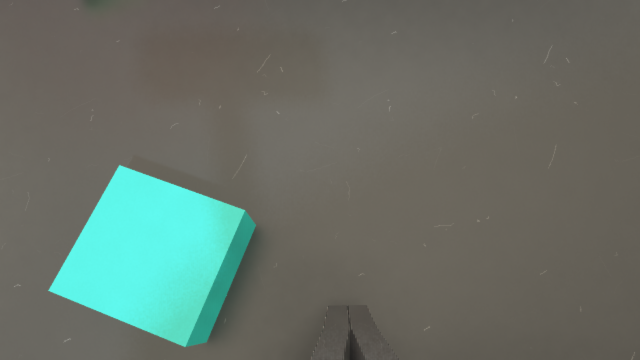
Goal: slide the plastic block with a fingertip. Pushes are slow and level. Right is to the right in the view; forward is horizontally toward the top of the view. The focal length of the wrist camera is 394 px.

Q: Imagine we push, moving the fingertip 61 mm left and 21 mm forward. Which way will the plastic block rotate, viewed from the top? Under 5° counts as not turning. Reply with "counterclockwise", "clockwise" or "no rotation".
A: no rotation

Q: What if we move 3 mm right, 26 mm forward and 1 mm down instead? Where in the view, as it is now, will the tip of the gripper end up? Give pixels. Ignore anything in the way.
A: (352, 263)

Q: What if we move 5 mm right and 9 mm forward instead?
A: (358, 301)
